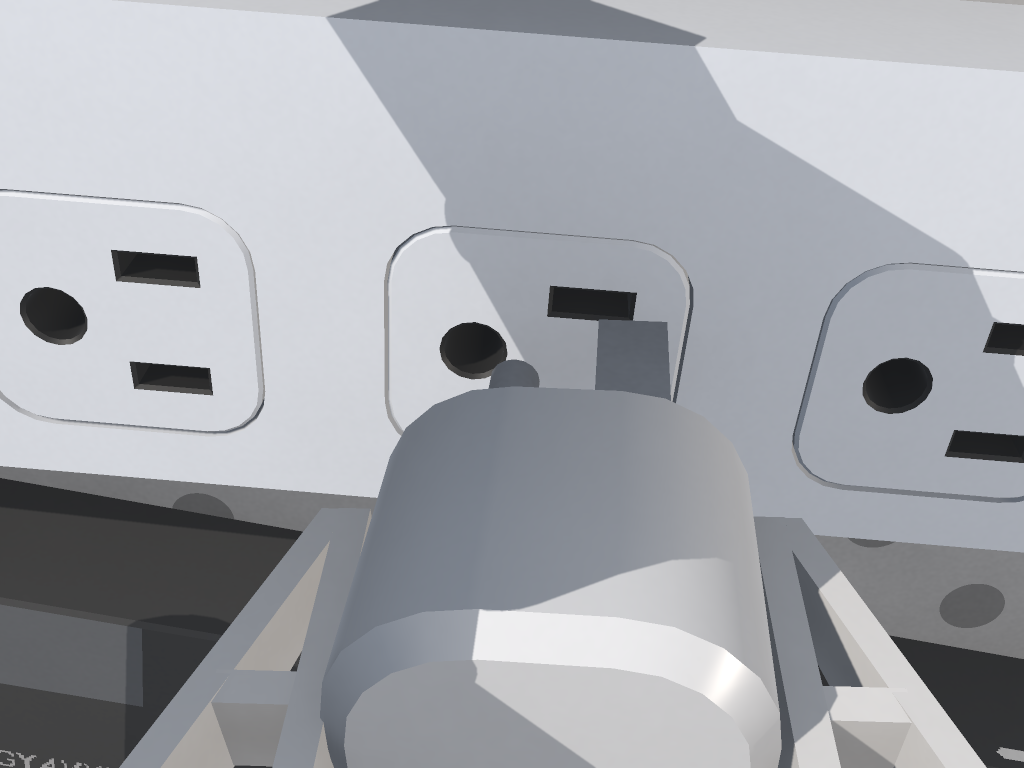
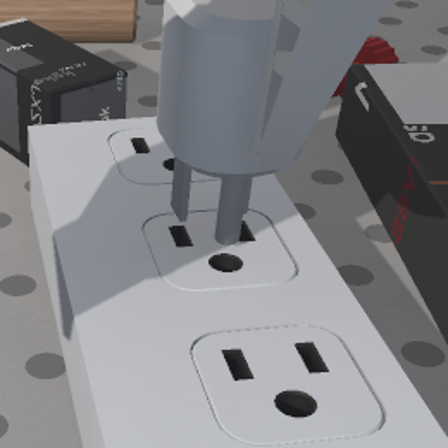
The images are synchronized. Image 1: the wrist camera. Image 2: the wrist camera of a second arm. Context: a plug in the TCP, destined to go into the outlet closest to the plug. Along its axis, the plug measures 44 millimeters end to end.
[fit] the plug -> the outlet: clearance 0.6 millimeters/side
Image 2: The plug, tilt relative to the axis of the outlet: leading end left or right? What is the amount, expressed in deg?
0.6° left

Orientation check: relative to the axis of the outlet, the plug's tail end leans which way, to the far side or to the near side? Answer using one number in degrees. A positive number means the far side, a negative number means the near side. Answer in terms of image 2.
-2.0

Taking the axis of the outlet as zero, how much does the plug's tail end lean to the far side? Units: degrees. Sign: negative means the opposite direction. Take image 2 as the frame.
-2.0

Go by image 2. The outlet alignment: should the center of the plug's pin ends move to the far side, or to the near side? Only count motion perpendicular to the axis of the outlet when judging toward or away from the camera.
near side

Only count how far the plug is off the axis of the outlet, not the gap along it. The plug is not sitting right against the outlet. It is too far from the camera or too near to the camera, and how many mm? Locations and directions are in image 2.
Too far from the camera, by 4.3 mm.

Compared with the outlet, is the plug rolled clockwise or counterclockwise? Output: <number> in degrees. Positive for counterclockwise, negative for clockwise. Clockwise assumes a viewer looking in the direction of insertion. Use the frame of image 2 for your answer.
4.2

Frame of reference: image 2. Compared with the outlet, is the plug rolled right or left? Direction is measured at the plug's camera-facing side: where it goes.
right
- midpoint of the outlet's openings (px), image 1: (533, 356)
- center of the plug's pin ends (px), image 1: (576, 379)
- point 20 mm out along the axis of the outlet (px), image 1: (522, 487)
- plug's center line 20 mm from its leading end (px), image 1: (565, 516)
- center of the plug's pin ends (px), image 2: (216, 224)
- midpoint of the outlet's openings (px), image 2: (217, 246)
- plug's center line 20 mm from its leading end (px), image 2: (228, 129)
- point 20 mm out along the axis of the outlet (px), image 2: (229, 151)
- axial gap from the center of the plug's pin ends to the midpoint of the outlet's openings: 2.6 mm
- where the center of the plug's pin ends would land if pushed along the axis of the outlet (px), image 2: (215, 235)
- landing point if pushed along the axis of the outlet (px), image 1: (576, 365)

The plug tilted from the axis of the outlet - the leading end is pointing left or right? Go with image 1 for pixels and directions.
right

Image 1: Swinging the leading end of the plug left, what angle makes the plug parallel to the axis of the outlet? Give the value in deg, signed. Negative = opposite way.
2.1
